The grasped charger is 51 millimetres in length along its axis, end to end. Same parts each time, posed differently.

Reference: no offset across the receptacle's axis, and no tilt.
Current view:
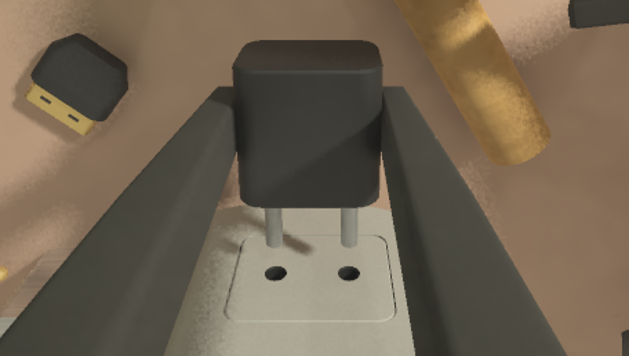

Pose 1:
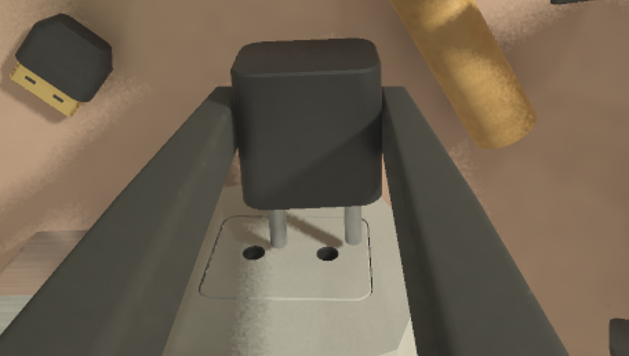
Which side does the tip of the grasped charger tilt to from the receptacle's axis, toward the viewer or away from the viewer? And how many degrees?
Away, 1°
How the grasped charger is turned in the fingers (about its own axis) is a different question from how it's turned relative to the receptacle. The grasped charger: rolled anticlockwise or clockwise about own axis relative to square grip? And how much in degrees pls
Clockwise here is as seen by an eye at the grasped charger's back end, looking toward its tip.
Anticlockwise, 2°
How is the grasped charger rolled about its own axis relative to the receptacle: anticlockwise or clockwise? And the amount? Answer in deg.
Anticlockwise, 3°
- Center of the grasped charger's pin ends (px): (316, 242)
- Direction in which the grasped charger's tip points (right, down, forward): [0.03, 0.95, 0.31]

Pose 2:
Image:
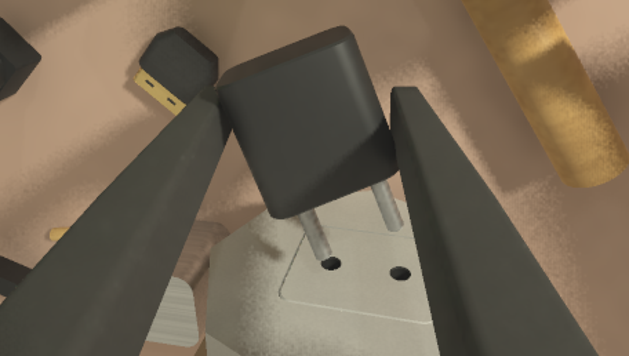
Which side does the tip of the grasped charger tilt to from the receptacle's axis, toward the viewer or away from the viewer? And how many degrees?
Toward, 5°
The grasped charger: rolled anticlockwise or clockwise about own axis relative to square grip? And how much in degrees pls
Anticlockwise, 5°
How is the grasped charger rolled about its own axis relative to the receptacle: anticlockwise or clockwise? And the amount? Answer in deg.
Anticlockwise, 19°
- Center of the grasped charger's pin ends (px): (360, 242)
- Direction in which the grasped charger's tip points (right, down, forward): [0.36, 0.92, 0.18]

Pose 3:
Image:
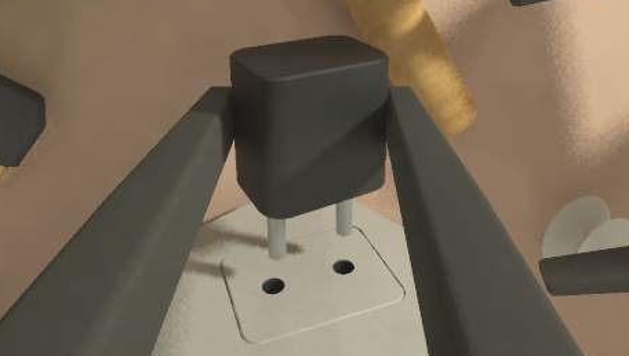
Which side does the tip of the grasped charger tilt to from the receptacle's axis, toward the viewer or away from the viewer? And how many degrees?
0°
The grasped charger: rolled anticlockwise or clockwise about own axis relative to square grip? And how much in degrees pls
Anticlockwise, 30°
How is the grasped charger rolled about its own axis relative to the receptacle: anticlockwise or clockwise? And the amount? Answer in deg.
Anticlockwise, 8°
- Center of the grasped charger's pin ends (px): (311, 243)
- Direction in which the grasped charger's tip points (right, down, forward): [0.00, 0.95, 0.30]

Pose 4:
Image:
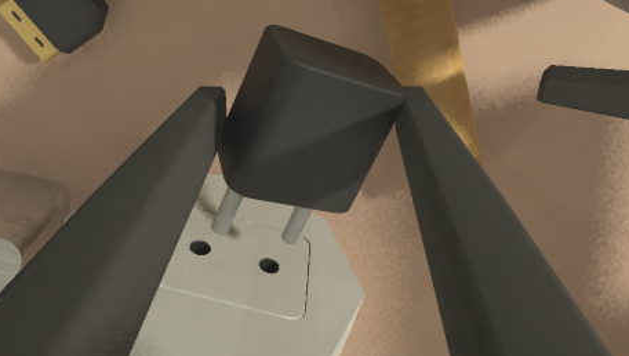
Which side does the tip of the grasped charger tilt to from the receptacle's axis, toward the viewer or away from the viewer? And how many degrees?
Toward, 2°
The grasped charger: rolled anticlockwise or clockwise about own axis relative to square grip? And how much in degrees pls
Anticlockwise, 20°
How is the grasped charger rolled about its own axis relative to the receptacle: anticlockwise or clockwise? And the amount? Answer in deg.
Anticlockwise, 20°
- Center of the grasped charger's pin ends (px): (254, 235)
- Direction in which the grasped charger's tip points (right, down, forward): [-0.41, 0.88, 0.25]

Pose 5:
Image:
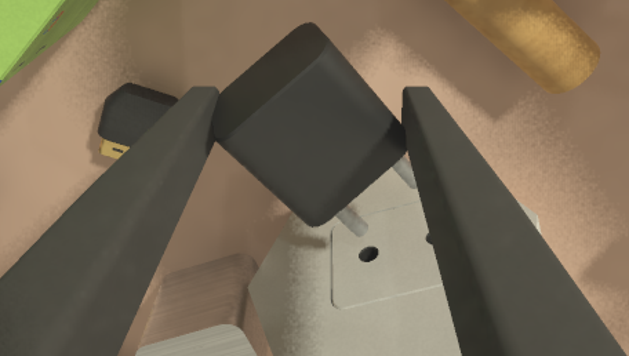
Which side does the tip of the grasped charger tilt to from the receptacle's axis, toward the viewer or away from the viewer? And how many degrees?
Away, 4°
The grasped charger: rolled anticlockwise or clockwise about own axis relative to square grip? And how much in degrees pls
Anticlockwise, 20°
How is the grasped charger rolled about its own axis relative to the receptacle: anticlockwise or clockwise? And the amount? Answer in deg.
Anticlockwise, 15°
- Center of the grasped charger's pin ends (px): (390, 206)
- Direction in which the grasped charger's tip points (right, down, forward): [0.59, 0.69, 0.41]

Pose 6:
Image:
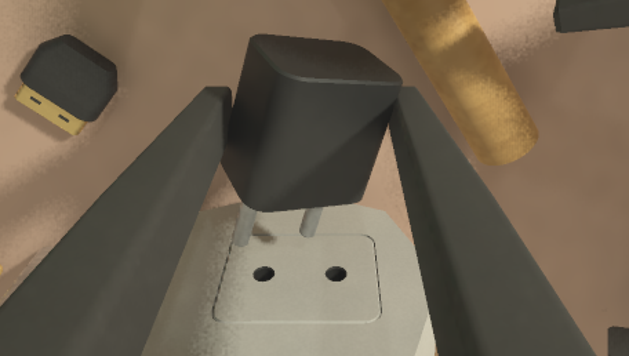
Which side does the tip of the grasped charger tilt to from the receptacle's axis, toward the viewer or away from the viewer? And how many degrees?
Away, 2°
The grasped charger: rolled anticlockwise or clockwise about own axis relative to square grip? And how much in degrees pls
Anticlockwise, 29°
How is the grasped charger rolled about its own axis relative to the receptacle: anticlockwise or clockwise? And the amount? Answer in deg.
Anticlockwise, 29°
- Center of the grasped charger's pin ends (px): (274, 237)
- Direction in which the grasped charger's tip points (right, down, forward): [-0.27, 0.91, 0.31]

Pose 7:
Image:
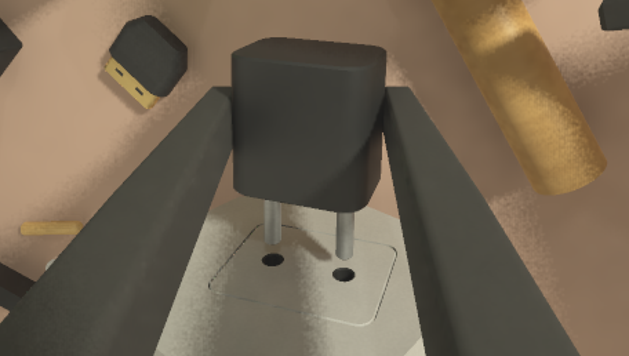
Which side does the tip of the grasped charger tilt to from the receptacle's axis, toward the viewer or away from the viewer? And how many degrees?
0°
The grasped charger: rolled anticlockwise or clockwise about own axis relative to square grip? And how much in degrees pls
Clockwise, 17°
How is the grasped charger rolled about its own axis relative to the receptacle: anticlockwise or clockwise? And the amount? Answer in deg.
0°
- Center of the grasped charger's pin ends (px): (307, 248)
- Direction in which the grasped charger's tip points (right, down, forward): [-0.03, 0.97, 0.23]
